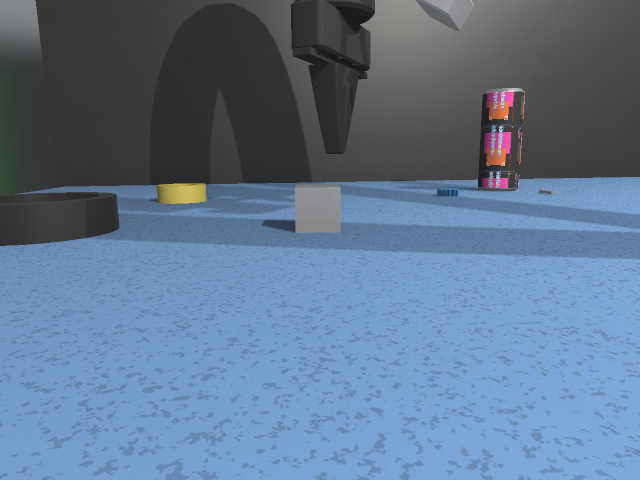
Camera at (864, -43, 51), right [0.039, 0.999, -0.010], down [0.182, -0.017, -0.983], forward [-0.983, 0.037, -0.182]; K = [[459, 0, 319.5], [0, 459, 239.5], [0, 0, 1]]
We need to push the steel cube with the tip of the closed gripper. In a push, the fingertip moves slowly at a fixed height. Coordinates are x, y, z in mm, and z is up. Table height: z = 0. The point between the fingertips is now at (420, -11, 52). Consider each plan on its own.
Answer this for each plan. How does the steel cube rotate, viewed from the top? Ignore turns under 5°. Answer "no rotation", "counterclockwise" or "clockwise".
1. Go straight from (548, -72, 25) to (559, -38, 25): counterclockwise
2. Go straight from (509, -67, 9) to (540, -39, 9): no rotation
